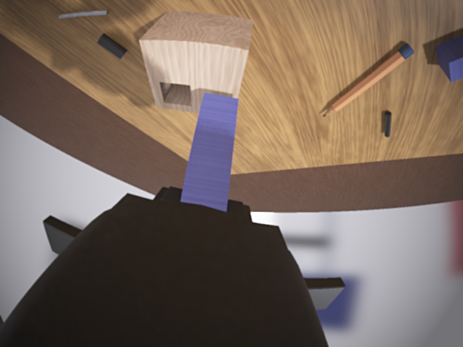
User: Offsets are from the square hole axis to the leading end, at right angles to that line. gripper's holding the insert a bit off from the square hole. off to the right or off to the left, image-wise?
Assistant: to the right

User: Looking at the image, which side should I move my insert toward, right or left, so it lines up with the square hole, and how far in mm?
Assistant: Left, 35.2 mm

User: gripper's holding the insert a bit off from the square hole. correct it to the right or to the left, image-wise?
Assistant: to the left

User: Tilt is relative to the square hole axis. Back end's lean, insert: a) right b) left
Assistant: a

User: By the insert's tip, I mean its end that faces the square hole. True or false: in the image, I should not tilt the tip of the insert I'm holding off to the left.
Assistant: True

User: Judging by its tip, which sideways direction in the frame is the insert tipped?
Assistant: Left
